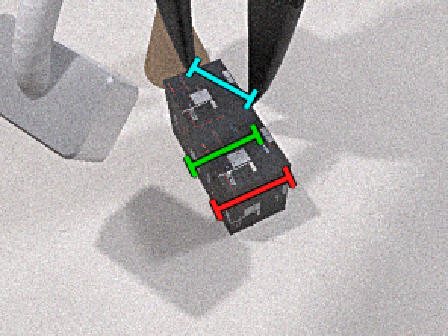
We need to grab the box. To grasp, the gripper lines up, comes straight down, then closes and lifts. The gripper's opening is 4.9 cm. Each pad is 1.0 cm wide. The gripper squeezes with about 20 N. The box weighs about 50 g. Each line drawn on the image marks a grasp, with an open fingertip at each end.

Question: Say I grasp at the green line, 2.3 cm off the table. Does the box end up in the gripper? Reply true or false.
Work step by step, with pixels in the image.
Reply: Open fingertips: [191, 166] and [256, 134]
Way in: clear.
The fingers overlap it by 3.3 cm from their tips.
Width at the pads: 3.9 cm
Once gripped, the pads press on it head-on.
Weight: about 50 g
Center of mass: [225, 146], 0.1 cm horizontally from the middle of where it's gripped
The pads can hold that.
Answer: true
